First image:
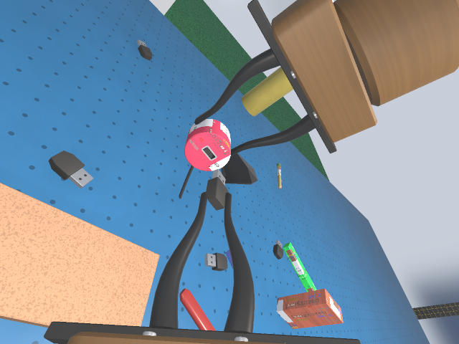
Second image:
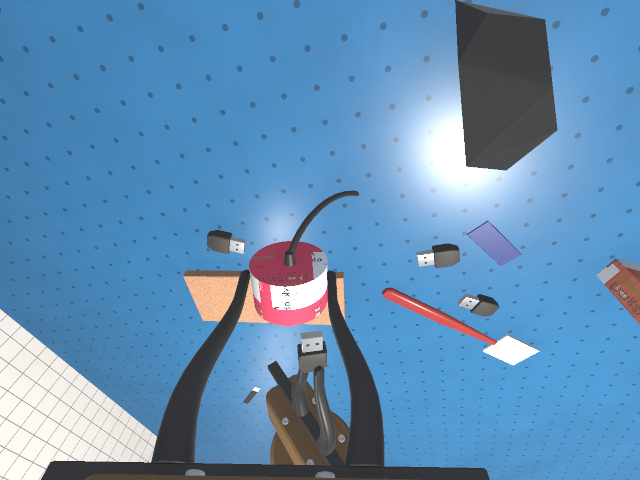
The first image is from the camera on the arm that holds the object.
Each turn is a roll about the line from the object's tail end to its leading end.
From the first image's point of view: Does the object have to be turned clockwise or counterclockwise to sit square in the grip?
Clockwise
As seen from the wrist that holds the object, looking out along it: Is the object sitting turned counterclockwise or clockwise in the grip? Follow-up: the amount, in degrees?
Counterclockwise, 26 deg
